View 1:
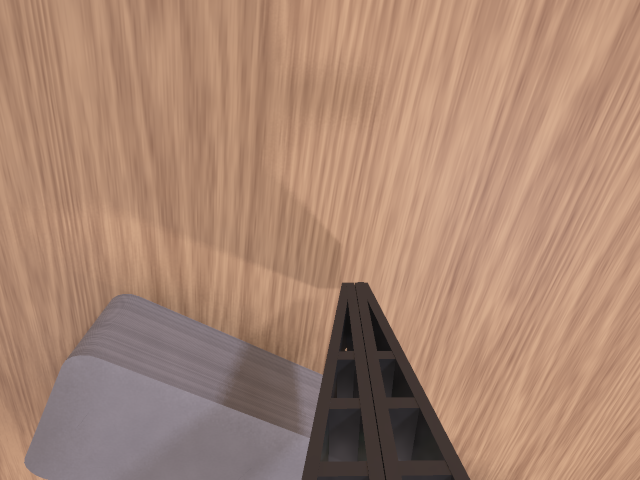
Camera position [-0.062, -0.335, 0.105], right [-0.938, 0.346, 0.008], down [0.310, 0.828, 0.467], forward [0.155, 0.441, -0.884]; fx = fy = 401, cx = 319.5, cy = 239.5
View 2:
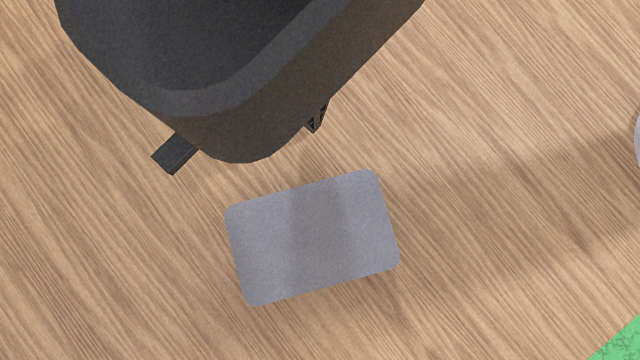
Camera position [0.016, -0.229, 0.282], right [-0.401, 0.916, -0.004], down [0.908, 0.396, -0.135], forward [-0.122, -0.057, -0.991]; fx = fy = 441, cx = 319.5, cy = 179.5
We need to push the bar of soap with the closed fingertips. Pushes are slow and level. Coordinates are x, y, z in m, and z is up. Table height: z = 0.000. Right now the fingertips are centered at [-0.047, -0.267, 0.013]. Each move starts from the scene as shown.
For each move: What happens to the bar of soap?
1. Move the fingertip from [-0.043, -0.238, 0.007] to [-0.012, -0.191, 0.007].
It slides, and turns clockwise by about 35° (seen from above).
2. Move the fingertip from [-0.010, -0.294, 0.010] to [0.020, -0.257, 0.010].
It slides, and turns counterclockwise by about 20° (seen from above).
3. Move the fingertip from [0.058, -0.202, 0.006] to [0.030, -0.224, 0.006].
It slides along with almost no turn.
